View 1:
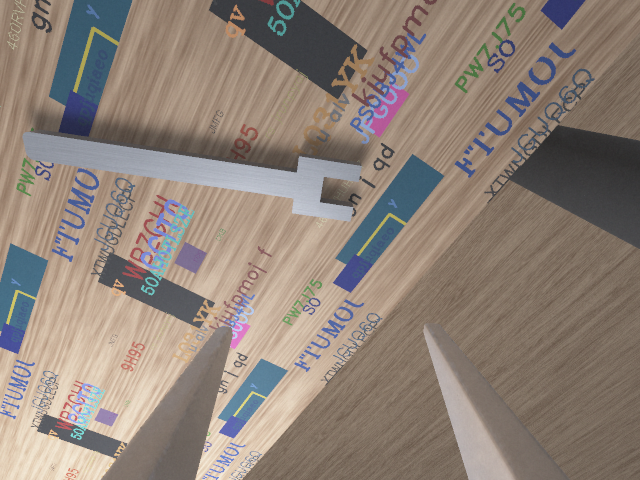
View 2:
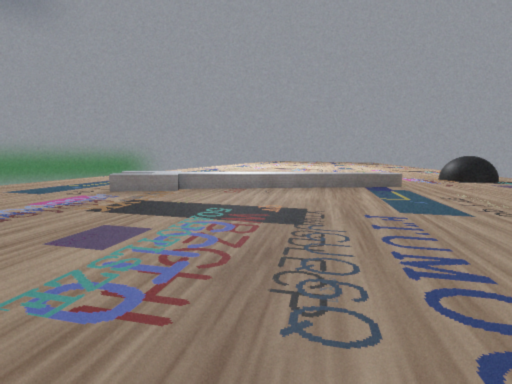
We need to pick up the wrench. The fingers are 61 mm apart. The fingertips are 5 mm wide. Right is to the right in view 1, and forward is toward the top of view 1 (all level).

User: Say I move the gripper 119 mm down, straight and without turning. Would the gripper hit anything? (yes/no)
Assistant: no

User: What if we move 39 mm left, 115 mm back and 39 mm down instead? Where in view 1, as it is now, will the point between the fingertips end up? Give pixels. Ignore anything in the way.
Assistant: (256, 442)

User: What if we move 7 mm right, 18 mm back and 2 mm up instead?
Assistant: (347, 376)

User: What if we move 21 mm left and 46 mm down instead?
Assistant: (279, 260)

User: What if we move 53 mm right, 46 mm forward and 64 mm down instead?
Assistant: (450, 147)
